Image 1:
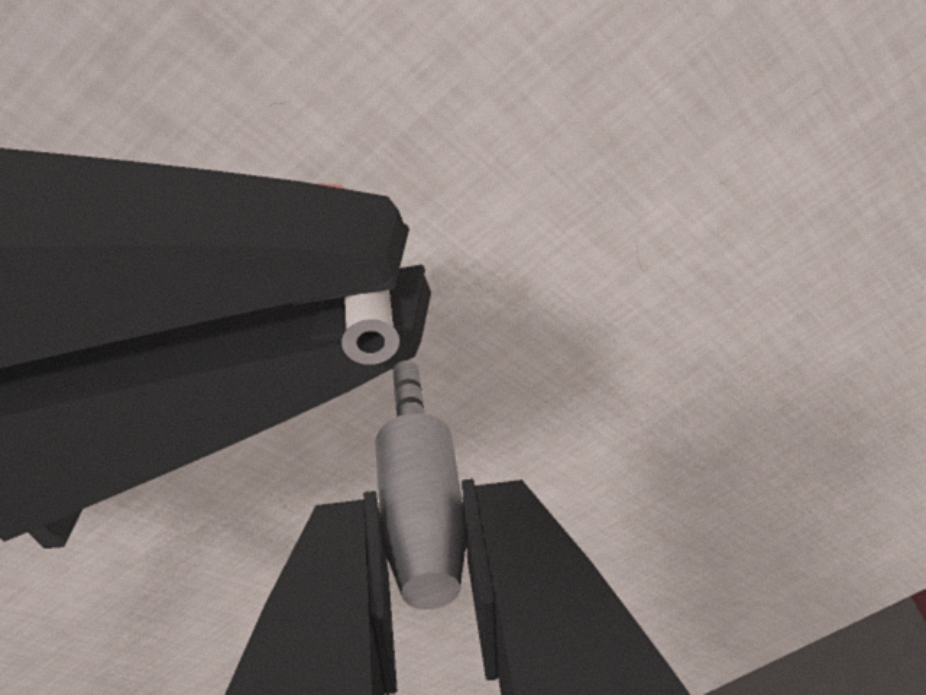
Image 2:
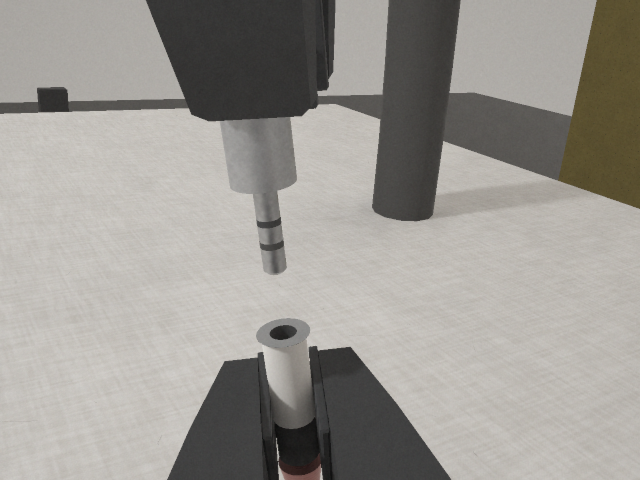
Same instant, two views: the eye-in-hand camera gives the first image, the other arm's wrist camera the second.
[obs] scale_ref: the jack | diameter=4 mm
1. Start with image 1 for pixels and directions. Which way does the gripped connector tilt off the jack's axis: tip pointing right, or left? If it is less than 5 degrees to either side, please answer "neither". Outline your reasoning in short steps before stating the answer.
Tip at (405, 368)
30 mm back along its center line: (425, 544)
If it were straight, that would be at (425, 544)
The difference has a component of 0.0 px left
At about 9.23 px/mm, that's 0.0 / 9.23 = 0.0 mm
Its rear end leans asin(0.0 / 30) = 0° that way
=> neither

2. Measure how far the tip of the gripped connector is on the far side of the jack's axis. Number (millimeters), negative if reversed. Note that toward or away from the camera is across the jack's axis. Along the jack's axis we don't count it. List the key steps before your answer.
Image 1: tip at (405, 368), jack at (370, 342)
Image 2: tip at (275, 271), jack at (283, 332)
Let g be the gap along the axis, d the offset away from image 1's camera, and s the offset to the right in image 1
s ≈ 4.4 mm
In image 1 it looks 3.8 mm out along the axis: 0.62 g + 0.79 d - 0.02 s = 3.8
In image 2 it looks 9.1 mm out along the axis: 0.85 g - 0.15 d + 0.5 s = 9.1
Solving: g = 7.9 mm, d = -1.3 mm
=> -1.3
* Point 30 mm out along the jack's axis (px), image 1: (382, 502)
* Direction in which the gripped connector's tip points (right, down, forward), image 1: [-0.12, -0.62, 0.77]
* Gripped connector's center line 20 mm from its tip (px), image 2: (257, 140)
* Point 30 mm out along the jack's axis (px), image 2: (256, 133)
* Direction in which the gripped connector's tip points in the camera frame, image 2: [0.09, 0.91, 0.40]
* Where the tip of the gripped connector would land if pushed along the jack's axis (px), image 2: (281, 317)
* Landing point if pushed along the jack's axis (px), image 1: (401, 332)
